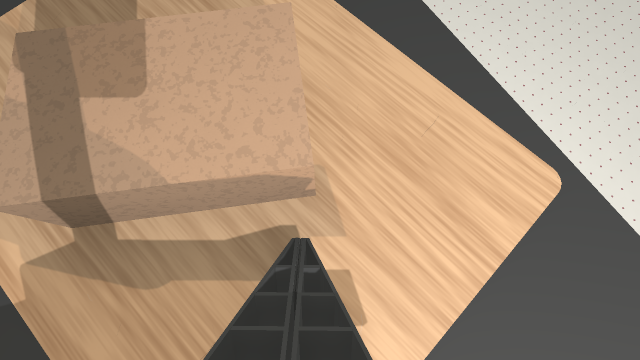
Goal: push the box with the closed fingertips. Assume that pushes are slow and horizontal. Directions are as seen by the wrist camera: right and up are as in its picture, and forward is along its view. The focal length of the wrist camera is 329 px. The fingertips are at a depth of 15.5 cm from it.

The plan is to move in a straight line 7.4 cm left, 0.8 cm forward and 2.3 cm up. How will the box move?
It slides, and turns clockwise by about 10° (seen from above).

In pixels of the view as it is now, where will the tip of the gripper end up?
(152, 201)

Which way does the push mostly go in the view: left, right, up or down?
left

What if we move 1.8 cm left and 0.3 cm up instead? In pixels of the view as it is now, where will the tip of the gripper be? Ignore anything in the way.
(262, 245)
